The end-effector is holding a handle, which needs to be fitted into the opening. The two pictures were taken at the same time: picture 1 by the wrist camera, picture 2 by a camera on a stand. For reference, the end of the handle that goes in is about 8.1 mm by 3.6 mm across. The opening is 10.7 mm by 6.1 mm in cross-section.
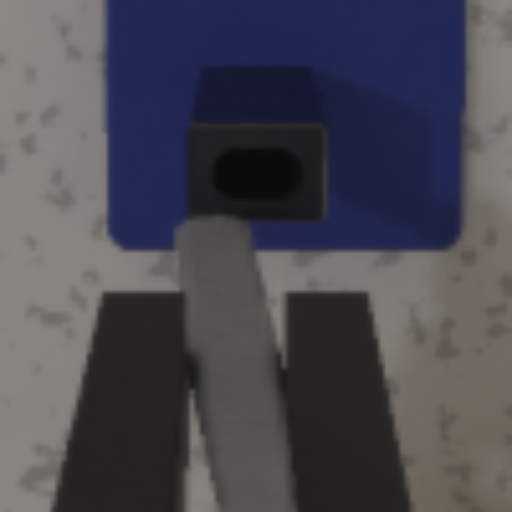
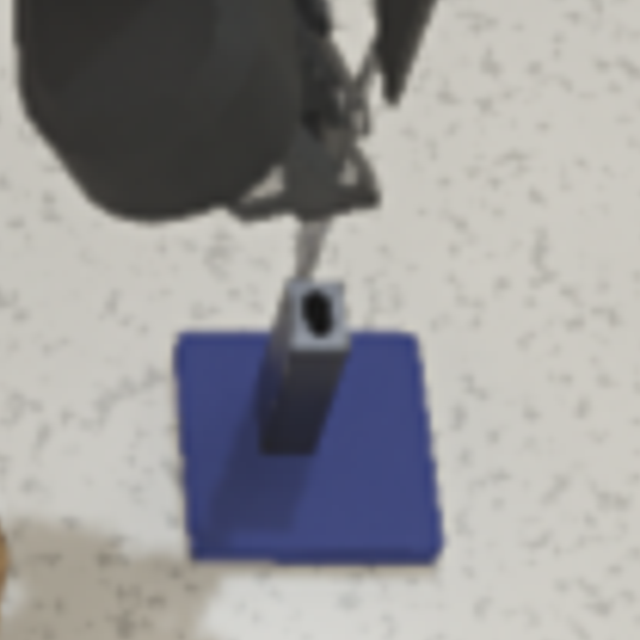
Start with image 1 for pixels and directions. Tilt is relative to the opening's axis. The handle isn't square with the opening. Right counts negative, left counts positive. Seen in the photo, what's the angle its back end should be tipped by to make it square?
4°
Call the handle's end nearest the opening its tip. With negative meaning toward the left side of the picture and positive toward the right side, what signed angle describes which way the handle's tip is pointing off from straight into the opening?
-4°
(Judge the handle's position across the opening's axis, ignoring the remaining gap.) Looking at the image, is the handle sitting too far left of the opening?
Yes
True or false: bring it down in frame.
False
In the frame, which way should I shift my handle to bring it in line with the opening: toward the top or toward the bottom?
top
